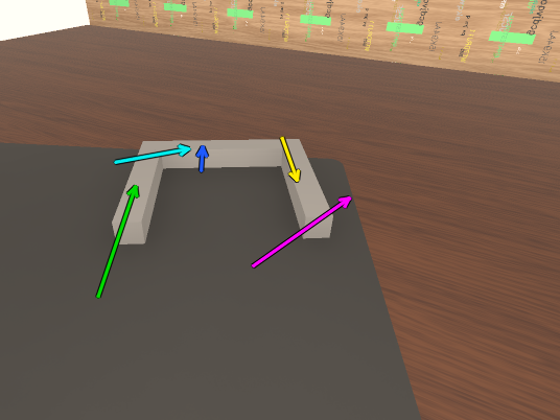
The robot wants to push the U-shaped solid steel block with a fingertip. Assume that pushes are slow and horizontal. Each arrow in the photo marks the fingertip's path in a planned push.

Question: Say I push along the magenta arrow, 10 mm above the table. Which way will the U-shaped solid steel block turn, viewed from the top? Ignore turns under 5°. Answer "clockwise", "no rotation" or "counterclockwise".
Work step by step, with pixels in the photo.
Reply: The push goes from (253, 265) to (349, 198).
In the photo, it goes mostly right.
The center of mass is at (223, 172).
The push's line passes below the center of mass.
Pushing right, below the center of mass, turns it counterclockwise.
Answer: counterclockwise
